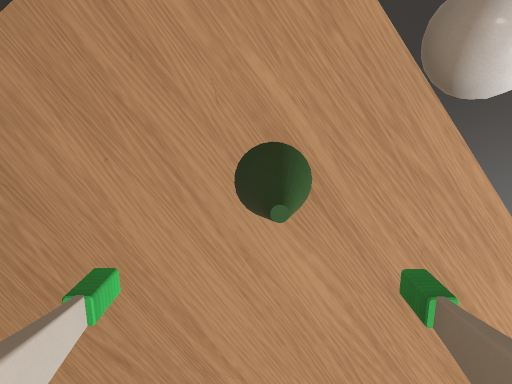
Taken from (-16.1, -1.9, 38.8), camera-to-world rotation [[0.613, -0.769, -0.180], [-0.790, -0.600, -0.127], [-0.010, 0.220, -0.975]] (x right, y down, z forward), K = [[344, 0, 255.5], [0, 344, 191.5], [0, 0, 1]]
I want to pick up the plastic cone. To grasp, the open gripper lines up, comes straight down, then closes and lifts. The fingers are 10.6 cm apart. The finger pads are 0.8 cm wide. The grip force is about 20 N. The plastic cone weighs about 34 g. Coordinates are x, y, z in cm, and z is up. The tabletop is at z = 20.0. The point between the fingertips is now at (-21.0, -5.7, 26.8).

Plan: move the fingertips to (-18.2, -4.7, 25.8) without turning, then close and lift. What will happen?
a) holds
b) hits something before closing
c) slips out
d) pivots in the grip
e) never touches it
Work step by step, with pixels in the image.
Open fingertips: (147, 203) and (418, 203)
Their height above the table: 5.8 cm
Way in: clear.
The fingers overlap it by 0.7 cm from their tips.
Width at the pads: 1.0 cm
Once gripped, the pads press on it about 15° from head-on.
Weight: about 34 g
Center of mass: (274, 188), 0.2 cm horizontally from the middle of where it's gripped
The pads can hold that.
Answer: a
